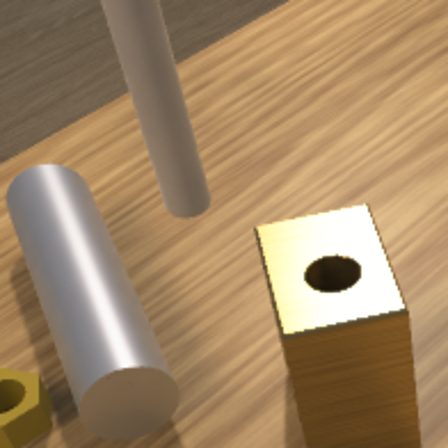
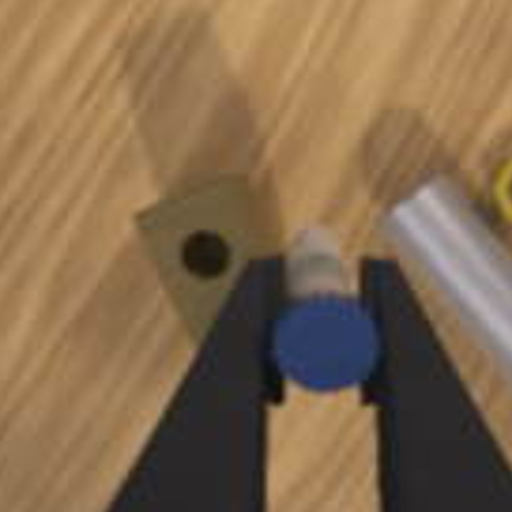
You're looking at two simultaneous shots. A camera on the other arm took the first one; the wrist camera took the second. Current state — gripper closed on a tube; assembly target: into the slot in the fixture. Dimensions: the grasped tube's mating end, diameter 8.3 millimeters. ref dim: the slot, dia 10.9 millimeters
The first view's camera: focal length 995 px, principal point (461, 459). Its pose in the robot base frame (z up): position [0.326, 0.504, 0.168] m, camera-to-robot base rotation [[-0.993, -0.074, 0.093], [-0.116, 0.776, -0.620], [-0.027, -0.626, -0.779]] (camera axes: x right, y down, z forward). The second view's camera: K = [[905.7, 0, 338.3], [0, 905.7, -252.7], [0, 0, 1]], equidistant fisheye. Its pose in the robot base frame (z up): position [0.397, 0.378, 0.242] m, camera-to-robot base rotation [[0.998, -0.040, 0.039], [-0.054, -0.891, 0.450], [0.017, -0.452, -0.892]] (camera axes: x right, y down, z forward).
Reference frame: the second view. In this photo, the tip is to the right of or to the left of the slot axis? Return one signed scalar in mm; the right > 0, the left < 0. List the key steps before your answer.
Tip at (314, 243), slot at (204, 254)
Gap along the axis ≈ 16.8 mm
Pushed straight in, it lands at (315, 237)
Its miss has a component of 110.2 px to the right
Scale that way ≈ 4.73 px/mm
Offset = 110.2 / 4.73 = 23.3 mm
Final answer: 23.3
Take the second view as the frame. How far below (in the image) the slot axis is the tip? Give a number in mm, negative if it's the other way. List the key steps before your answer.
Tip at (314, 243), slot at (204, 254)
Gap along the axis ≈ 16.8 mm
Pushed straight in, it lands at (315, 237)
Its miss has a component of 20.2 px toward the top of the picture
Scale that way ≈ 4.49 px/mm
Offset = 20.2 / 4.49 = 4.5 mm
Final answer: -4.5
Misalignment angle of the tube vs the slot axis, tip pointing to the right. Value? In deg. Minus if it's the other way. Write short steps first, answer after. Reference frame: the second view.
Tip at (314, 243)
50 mm back along its center line: (318, 283)
If it were straight, that would be at (311, 270)
The difference has a component of 7.8 px to the right
At about 7.16 px/mm, that's 7.8 / 7.16 = 1.1 mm
Its rear end leans asin(1.1 / 50) = 1° that way, so its tip points to the left
Final answer: -1
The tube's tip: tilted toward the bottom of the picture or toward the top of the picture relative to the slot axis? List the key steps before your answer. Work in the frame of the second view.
Tip at (314, 243)
50 mm back along its center line: (318, 283)
If it were straight, that would be at (311, 270)
The difference has a component of 13.2 px toward the bottom of the picture
At about 6.71 px/mm, that's 13.2 / 6.71 = 2.0 mm
Its rear end leans asin(2.0 / 50) = 2° that way, so its tip points toward the top of the picture
Final answer: up
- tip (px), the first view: (189, 205)
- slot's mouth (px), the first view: (333, 273)
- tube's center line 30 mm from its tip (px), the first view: (142, 43)
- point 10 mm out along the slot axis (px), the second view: (198, 259)
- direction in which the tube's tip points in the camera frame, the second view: [-0.04, 0.42, 0.91]
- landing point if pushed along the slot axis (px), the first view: (210, 277)
